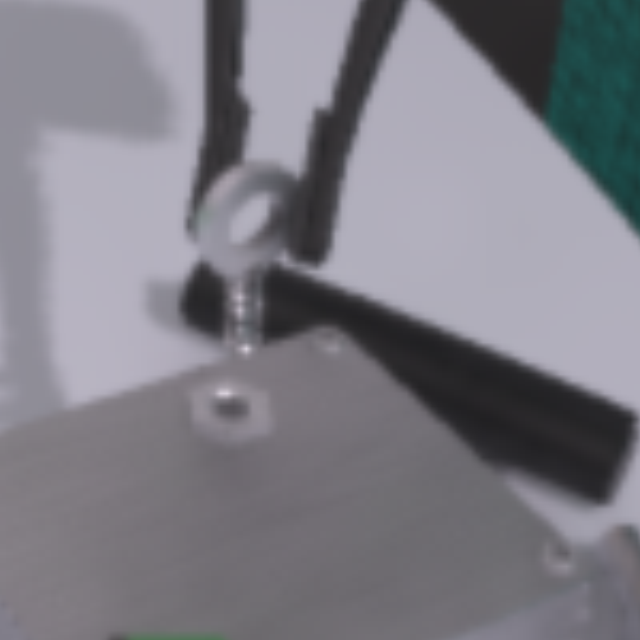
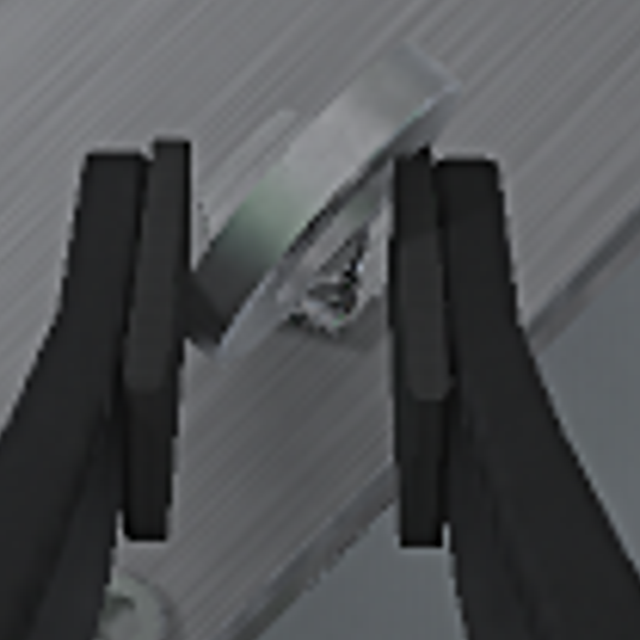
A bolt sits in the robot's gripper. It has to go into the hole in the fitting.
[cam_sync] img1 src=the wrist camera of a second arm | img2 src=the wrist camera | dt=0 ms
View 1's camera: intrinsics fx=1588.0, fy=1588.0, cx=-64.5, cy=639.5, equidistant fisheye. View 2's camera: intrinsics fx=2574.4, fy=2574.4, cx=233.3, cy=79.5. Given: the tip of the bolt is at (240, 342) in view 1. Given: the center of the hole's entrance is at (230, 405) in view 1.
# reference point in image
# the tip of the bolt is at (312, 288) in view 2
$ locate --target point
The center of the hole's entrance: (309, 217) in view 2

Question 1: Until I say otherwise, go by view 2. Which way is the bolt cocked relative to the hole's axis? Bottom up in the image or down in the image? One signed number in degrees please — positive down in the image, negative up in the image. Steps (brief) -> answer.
Bottom at (312, 288)
30 mm back along its center line: (319, 187)
If it were straight, that would be at (318, 206)
The difference has a component of 18.5 px up in the image
At about 18.68 px/mm, that's 18.5 / 18.68 = 1.0 mm
Its top leans asin(1.0 / 30) = 2° that way, so its bottom points down in the image
=> 2

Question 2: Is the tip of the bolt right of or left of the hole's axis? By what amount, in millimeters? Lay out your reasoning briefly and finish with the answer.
Bottom at (312, 288), hole at (309, 217)
Gap along the axis ≈ 9.2 mm
Pushed straight in, it lands at (310, 308)
Its miss has a component of 0.6 px right
Scale that way ≈ 14.76 px/mm
Offset = 0.6 / 14.76 = 0.0 mm
=> 0.0 mm

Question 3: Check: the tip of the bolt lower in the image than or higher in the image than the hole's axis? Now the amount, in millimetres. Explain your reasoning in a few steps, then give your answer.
Bottom at (312, 288), hole at (309, 217)
Gap along the axis ≈ 9.2 mm
Pushed straight in, it lands at (310, 308)
Its miss has a component of 90.6 px down in the image
Scale that way ≈ 14.61 px/mm
Offset = 90.6 / 14.61 = 6.2 mm
=> lower, 6.2 mm
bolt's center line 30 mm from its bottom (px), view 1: (251, 194)
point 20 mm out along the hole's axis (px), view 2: (313, 161)
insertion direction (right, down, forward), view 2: [0.02, 0.22, 0.97]
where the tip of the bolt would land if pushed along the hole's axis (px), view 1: (237, 385)

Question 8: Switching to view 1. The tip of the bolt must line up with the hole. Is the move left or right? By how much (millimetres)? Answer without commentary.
left, 0.9 mm

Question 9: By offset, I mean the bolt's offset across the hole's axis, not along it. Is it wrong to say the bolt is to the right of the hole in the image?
No
